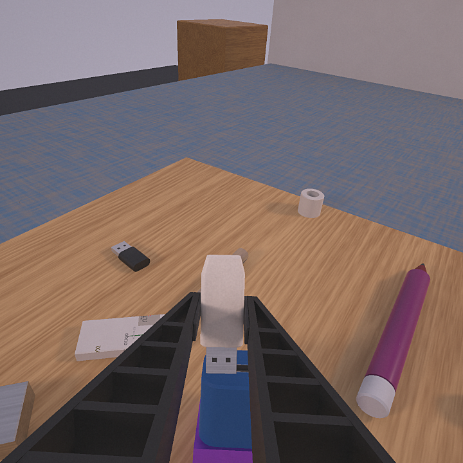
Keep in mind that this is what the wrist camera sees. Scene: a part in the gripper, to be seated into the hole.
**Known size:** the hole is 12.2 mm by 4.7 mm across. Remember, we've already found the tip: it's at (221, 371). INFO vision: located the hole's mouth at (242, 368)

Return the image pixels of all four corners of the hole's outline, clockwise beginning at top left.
(228, 364), (255, 365), (256, 372), (228, 370)
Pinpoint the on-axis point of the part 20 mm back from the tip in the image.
(222, 322)
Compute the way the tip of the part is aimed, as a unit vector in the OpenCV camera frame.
[-0.03, 0.99, 0.11]
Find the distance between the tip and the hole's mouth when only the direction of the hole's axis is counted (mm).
9.6 mm
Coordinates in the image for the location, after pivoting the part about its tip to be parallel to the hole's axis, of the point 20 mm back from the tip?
(224, 325)
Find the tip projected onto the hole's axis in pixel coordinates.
(243, 349)
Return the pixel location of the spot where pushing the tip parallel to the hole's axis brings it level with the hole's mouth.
(219, 391)
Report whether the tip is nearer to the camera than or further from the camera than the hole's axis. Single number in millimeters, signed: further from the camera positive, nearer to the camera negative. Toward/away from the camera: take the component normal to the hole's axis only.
-16.1
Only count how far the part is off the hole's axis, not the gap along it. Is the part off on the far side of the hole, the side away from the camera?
No
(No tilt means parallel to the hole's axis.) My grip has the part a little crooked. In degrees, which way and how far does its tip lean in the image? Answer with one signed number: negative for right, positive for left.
-3°
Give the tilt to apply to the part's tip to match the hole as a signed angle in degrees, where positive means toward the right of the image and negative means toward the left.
-3°
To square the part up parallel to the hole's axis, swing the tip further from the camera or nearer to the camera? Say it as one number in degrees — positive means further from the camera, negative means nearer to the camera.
8
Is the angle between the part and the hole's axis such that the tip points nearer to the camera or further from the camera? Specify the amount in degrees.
Nearer, 8°
